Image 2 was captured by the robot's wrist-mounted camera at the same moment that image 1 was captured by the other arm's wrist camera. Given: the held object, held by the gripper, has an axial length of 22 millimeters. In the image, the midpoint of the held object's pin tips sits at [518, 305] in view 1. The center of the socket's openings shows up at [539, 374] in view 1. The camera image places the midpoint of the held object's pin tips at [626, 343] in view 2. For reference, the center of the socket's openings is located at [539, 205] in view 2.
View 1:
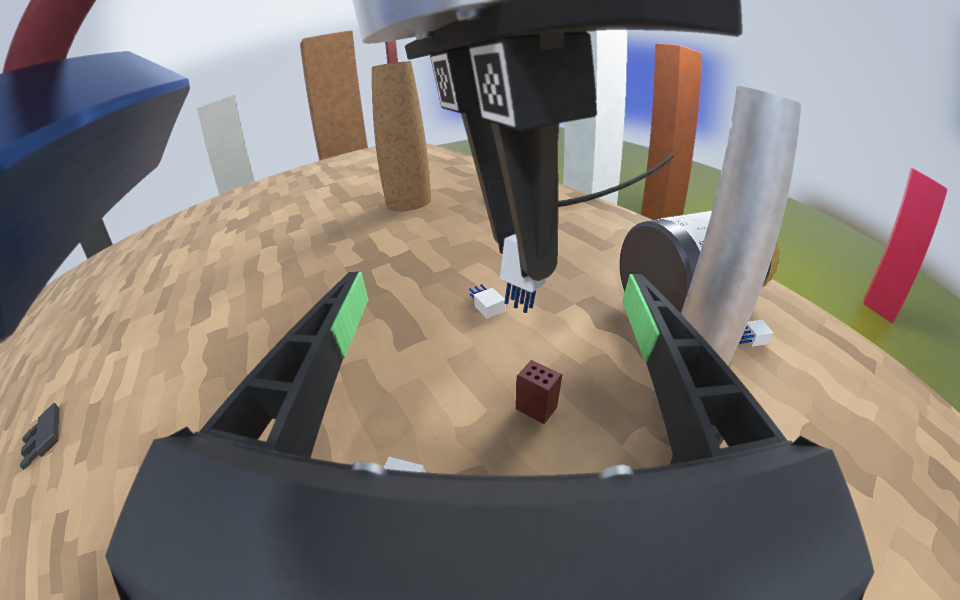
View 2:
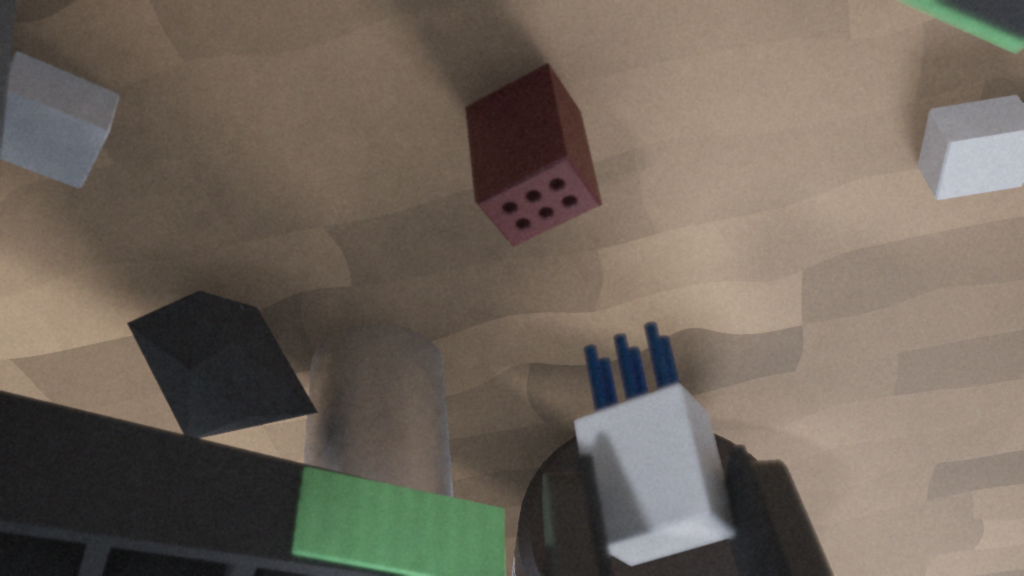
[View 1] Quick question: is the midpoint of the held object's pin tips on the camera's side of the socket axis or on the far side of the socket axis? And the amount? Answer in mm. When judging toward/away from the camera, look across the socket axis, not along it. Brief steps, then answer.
View 1: tip at [518, 305], socket at [539, 374]
View 2: tip at [626, 343], socket at [539, 205]
Let g be the gap along the axis, d the offset away from view 1's camera, and s the offset to the right in view 1
s ≈ -8.2 mm
In view 1 it looks 21.0 mm out along the axis: 0.67 g + 0.74 d + 0.03 s = 21.0
In view 2 it looks 6.7 mm across the axis (right is positive): 0.79 d - 0.61 s = 6.7
Solving: g = 29.3 mm, d = 2.1 mm
Final answer: far side, 2.1 mm
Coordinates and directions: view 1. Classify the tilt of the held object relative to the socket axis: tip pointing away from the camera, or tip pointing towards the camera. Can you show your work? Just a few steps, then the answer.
If it were straight, the held object would be seen about 53° from end-on
It's seen about 59° from end-on
Its rear end leans 59 - 53 = 6° away from the camera, so its tip points towards the camera
Final answer: towards
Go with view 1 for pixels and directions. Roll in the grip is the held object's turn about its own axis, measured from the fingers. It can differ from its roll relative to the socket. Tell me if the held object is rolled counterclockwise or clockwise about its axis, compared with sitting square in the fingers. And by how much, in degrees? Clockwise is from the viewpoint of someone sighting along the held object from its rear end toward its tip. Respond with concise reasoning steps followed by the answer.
Across its tip, its midline runs from [508, 300] to [529, 310]
Square in the fingers, that would run from [513, 298] to [524, 312]
So it's rolled about 31° counterclockwise
Final answer: counterclockwise, 31 degrees
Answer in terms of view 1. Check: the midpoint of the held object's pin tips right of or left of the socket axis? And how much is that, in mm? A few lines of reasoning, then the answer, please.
Tip at [518, 305], socket at [539, 374]
Gap along the axis ≈ 29.2 mm
Pushed straight in, it lands at [517, 369]
Its miss has a component of 22.4 px left
Scale that way ≈ 2.74 px/mm
Offset = 22.4 / 2.74 = 8.2 mm
Final answer: left, 8.2 mm
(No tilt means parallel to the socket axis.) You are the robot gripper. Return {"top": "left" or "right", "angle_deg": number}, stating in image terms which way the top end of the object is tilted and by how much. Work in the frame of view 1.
{"top": "right", "angle_deg": 7}
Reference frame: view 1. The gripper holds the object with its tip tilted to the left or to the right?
The tip is tilted to the left.
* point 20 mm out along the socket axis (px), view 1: [543, 332]
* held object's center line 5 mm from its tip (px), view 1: [520, 291]
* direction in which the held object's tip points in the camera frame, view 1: [-0.09, 0.85, 0.51]
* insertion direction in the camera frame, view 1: [0.06, 0.81, 0.58]
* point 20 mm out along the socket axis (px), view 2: [558, 320]
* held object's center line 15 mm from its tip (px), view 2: [653, 474]
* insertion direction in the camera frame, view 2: [-0.09, -0.73, 0.68]
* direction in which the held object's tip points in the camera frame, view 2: [-0.12, -0.83, 0.55]
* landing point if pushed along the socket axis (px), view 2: [587, 166]
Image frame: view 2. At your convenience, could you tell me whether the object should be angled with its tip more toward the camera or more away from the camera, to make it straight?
Away
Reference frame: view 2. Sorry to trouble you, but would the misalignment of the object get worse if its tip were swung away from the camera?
No
